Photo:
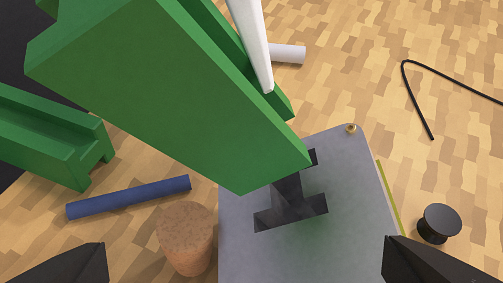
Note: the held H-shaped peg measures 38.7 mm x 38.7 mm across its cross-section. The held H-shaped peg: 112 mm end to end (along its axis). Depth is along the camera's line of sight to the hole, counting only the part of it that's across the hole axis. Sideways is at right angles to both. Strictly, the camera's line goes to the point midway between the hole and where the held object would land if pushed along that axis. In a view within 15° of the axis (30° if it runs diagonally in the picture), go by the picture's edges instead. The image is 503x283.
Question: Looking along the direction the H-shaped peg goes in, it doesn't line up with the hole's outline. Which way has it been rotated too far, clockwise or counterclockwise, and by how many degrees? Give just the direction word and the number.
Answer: counterclockwise 5
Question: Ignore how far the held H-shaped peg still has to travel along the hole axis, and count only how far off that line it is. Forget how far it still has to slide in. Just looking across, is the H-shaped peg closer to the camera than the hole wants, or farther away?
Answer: farther away
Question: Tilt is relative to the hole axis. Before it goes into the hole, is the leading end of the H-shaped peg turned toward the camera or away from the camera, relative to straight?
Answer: away
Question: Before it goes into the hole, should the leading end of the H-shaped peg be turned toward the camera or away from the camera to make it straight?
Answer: toward
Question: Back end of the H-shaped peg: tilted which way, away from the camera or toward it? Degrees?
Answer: Toward the camera, 8°
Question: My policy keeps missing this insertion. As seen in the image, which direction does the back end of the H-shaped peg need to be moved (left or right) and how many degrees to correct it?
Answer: Right, 6 degrees
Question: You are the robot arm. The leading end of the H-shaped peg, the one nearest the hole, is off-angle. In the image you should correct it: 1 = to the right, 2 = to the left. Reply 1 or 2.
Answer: 2
